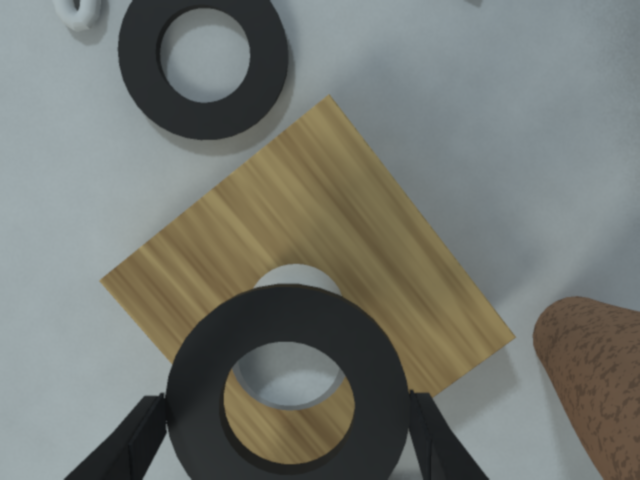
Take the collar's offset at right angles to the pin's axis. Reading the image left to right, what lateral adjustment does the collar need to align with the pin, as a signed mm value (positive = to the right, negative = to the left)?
-1.1 mm
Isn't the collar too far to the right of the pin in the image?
Yes
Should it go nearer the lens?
Yes
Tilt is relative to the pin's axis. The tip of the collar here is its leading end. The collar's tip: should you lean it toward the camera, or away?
toward
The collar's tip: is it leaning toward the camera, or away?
away
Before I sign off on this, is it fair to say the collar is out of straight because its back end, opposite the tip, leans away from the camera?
No
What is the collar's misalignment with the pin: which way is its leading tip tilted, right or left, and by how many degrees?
Right, 3 degrees
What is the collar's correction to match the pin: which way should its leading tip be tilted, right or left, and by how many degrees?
Left, 3 degrees
